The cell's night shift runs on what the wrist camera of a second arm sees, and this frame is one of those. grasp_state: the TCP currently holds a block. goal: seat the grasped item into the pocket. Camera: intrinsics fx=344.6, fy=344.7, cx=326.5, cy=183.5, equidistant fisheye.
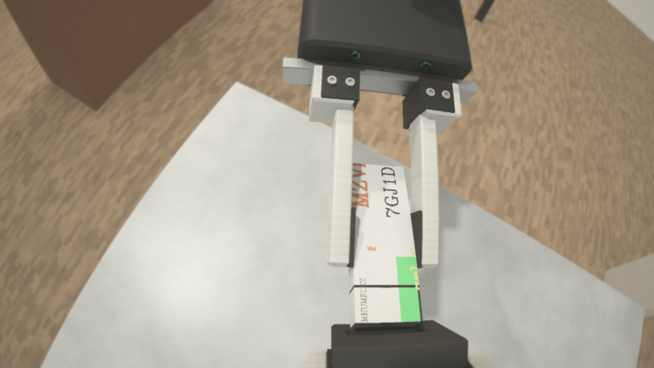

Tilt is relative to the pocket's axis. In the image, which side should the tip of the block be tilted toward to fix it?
Left

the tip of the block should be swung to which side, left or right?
left

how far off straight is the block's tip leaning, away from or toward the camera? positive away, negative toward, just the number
-21.8°

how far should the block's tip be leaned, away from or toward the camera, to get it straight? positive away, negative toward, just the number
+21.8°

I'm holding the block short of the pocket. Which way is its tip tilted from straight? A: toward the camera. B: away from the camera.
A

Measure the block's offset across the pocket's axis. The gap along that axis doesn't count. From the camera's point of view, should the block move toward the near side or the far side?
Toward the far side.
